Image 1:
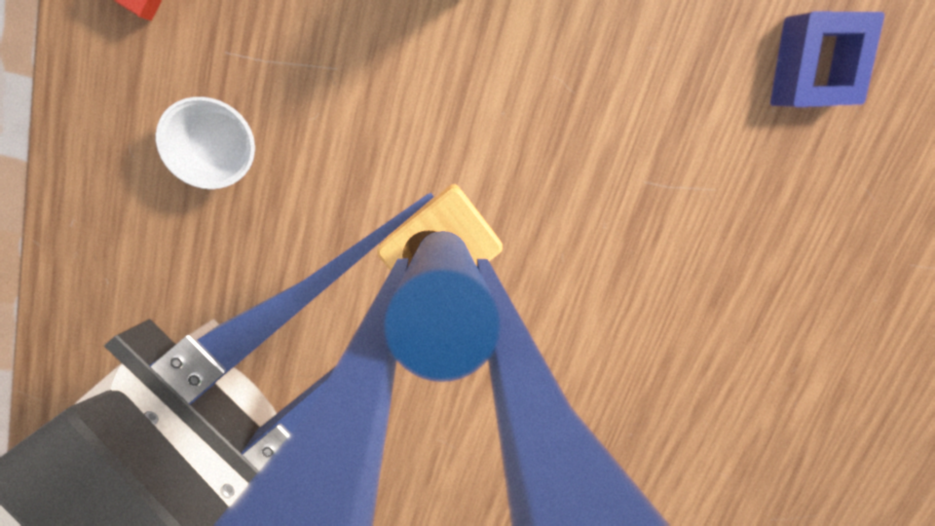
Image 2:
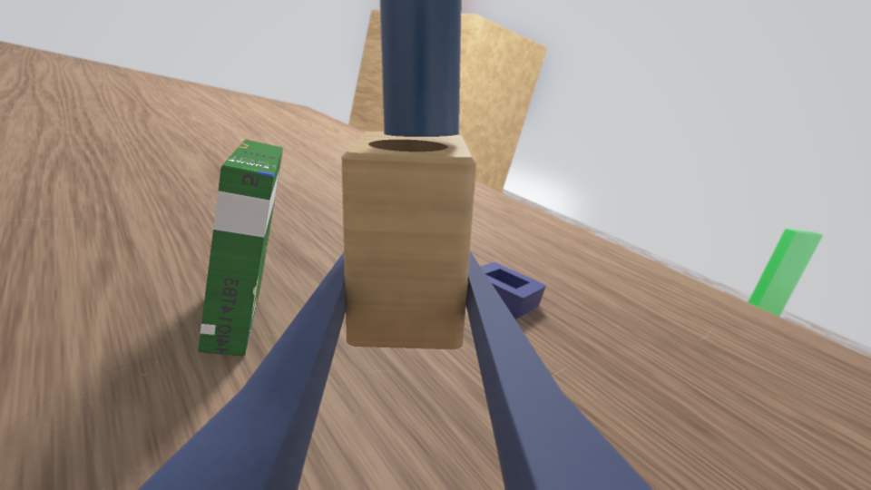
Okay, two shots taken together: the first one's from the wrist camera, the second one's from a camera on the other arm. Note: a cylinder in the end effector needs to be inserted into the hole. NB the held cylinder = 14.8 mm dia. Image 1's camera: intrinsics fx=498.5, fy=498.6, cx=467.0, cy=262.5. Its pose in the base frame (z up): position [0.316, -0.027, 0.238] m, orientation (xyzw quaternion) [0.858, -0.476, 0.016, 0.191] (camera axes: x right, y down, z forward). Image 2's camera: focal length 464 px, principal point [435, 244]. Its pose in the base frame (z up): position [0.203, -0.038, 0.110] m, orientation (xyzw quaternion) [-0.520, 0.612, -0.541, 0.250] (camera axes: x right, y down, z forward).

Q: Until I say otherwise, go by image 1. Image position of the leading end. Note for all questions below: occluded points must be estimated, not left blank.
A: [442, 256]

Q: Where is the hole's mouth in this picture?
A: [428, 256]

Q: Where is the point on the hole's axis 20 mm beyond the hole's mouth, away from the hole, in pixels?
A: [425, 269]

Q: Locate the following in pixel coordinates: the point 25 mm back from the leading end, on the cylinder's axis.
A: [442, 268]

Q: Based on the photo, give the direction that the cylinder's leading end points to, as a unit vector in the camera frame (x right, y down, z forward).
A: [-0.05, -0.13, 0.99]

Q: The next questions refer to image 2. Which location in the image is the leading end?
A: [421, 133]

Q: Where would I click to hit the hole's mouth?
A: [408, 145]

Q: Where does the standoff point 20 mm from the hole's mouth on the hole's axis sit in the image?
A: [411, 30]

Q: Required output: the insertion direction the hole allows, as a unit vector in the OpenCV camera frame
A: [-0.04, 0.93, 0.35]

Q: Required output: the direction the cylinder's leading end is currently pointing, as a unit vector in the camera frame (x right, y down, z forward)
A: [0.00, 0.95, 0.31]

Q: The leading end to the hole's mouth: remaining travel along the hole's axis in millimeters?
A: 1.8 mm

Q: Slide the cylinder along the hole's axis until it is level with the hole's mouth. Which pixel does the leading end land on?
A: [421, 143]

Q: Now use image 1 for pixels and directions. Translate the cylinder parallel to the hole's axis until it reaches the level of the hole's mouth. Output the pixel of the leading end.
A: [442, 255]

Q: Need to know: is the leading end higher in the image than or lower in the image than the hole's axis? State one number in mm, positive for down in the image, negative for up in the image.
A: -0.1

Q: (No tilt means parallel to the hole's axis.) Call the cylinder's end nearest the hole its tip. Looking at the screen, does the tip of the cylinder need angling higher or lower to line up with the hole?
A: Higher

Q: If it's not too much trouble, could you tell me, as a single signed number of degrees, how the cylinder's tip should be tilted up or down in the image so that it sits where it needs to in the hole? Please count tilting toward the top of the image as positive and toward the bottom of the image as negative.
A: +3°

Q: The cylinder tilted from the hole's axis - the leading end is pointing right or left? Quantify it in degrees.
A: 1° left

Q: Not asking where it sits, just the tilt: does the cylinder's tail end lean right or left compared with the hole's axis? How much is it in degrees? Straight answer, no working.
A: 1° right

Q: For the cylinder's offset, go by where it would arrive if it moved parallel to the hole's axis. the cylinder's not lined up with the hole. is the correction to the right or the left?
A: to the left

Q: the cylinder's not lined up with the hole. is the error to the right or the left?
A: to the right
